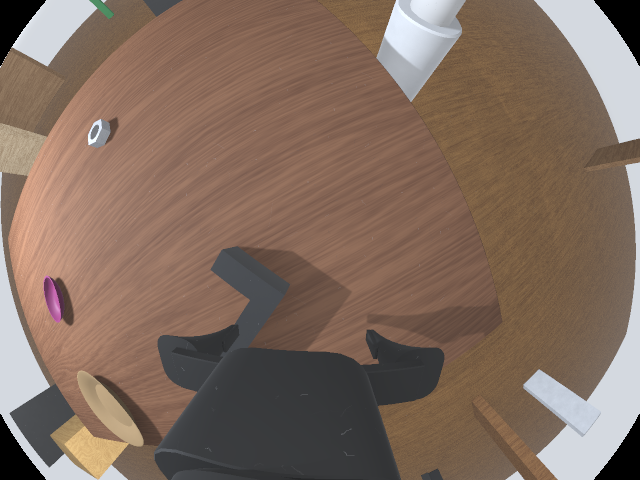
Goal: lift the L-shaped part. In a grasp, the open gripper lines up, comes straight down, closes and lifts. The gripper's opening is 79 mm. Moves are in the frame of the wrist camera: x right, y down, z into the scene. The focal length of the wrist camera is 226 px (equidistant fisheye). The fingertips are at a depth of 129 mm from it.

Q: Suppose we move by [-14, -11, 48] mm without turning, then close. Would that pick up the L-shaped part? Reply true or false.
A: true

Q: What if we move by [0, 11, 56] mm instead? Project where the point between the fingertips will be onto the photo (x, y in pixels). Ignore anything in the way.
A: [306, 320]

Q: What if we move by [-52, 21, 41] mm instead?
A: [244, 334]

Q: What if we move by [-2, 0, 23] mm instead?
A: [300, 322]

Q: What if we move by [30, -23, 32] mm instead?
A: [346, 287]
